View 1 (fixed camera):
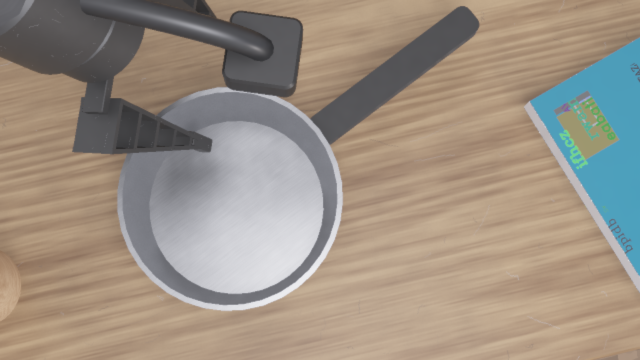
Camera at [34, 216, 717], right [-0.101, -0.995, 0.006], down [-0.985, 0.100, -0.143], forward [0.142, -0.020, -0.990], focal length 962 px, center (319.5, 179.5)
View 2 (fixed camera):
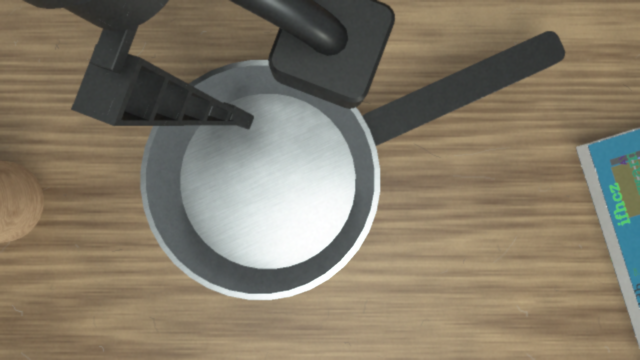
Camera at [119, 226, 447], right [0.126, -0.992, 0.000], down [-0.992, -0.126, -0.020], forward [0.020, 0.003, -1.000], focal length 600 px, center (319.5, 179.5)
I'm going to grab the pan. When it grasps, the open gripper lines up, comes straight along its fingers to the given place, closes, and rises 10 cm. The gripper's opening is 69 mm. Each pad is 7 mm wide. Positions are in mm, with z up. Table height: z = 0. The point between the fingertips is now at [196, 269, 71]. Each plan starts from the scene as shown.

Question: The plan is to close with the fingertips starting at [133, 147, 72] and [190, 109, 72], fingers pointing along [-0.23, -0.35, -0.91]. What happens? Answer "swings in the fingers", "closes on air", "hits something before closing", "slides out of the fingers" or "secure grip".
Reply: closes on air

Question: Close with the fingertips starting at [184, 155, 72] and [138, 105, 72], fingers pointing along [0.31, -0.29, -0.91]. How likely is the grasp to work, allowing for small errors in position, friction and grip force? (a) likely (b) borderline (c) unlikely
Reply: c
